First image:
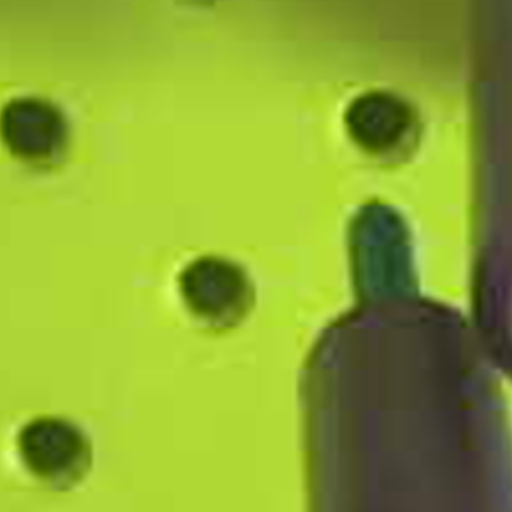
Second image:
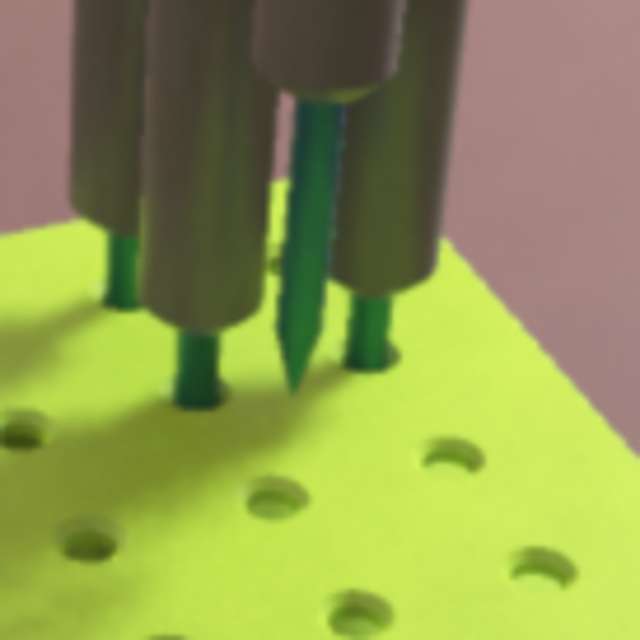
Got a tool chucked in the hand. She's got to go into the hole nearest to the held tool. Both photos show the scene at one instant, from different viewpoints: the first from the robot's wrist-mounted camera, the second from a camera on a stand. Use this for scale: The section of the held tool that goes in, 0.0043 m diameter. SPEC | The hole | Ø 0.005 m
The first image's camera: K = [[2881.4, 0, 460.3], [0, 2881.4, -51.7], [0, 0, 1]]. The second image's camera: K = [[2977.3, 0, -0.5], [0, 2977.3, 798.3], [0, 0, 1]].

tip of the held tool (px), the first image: (372, 200)
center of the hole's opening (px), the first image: (376, 127)
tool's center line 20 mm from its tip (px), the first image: (389, 313)
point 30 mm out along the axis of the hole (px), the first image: (362, 290)
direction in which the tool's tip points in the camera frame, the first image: [-0.08, -0.26, 0.96]
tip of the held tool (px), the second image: (292, 393)
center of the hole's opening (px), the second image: (272, 497)
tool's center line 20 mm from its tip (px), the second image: (312, 187)
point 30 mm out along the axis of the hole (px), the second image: (295, 213)
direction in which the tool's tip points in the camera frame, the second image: [-0.02, 0.79, 0.62]
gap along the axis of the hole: 1.18 cm
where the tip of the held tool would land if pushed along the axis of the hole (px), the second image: (283, 500)
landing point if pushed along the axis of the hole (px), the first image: (377, 141)
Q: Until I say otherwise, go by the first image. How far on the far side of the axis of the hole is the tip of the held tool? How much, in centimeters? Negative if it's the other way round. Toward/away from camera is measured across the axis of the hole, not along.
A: 0.11
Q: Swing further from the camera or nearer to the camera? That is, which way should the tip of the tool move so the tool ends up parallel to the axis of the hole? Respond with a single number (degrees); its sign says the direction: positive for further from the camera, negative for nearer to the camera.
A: -1
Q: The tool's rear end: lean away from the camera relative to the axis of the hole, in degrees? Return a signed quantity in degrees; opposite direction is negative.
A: -1
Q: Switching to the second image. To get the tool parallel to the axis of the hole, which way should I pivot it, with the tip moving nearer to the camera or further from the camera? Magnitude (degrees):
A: 5 deg further
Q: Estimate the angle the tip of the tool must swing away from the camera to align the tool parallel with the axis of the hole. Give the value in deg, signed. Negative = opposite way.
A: 5
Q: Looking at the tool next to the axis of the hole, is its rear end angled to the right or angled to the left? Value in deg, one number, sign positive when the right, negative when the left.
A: 1
